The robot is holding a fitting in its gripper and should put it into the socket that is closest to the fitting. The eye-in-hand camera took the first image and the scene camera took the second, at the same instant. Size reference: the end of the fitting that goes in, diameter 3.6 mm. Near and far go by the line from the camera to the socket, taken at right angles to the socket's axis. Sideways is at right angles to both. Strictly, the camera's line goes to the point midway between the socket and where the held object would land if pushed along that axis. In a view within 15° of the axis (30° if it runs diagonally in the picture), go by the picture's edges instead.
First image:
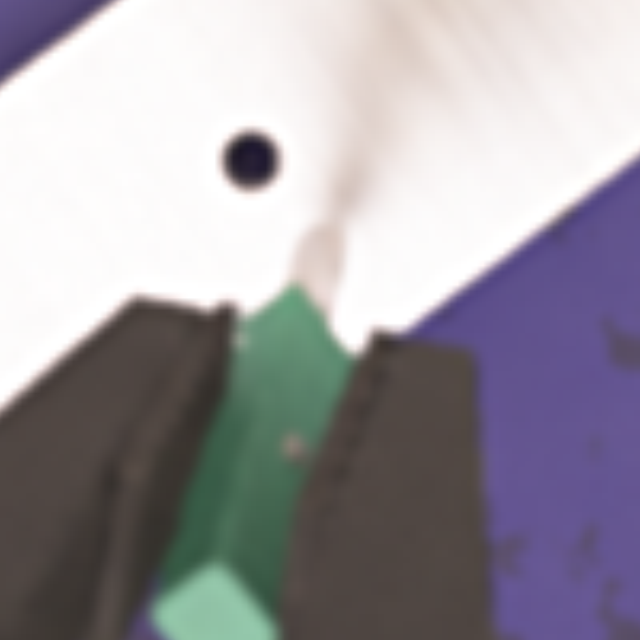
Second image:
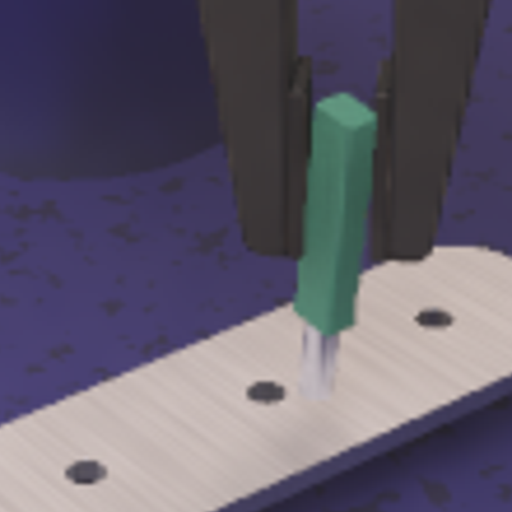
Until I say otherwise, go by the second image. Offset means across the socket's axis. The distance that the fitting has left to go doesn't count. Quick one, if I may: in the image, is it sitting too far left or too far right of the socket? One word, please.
right

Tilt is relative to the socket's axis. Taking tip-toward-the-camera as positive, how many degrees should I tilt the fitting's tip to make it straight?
5 degrees

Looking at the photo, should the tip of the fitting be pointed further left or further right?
It should be pointed further right.

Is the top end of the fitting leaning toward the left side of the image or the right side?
Right side

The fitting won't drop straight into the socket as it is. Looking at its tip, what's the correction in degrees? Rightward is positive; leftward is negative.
+4°

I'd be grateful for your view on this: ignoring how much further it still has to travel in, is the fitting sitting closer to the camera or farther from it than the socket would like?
closer
